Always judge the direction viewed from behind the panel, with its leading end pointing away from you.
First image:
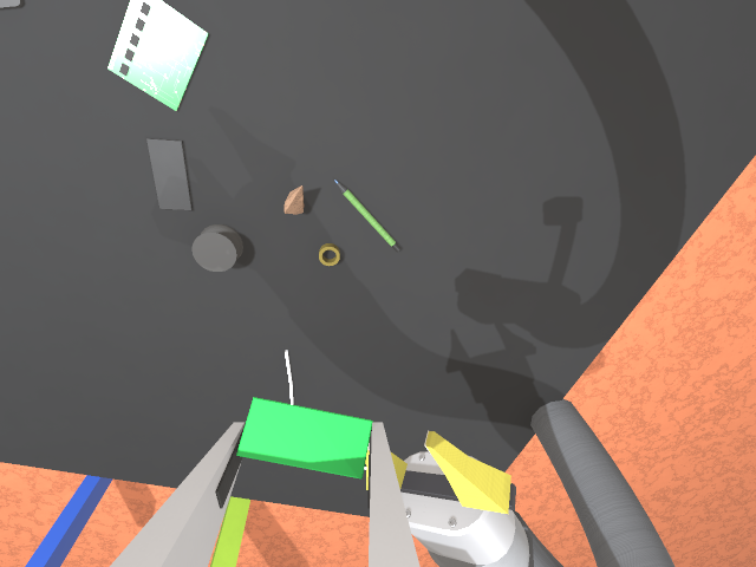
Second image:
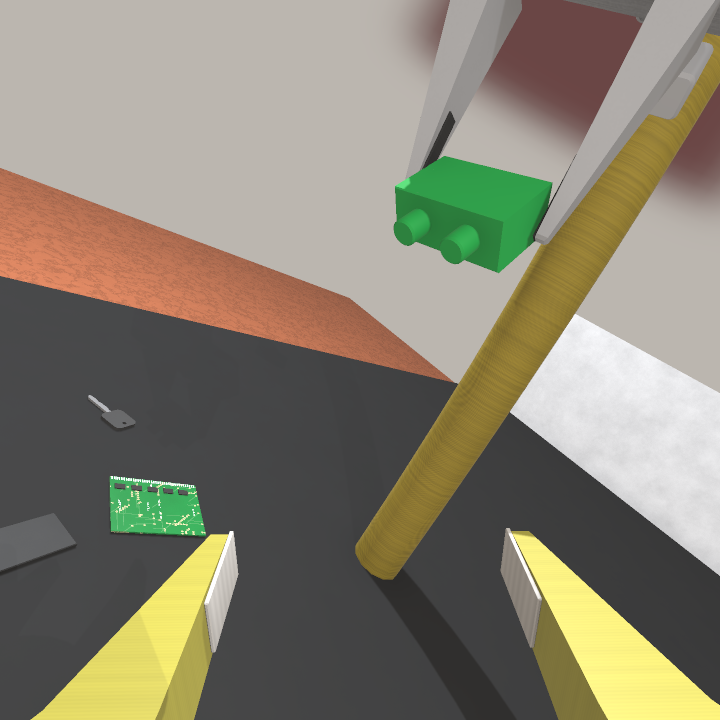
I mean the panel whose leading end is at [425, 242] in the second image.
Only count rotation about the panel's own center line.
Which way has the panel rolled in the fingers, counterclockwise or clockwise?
clockwise
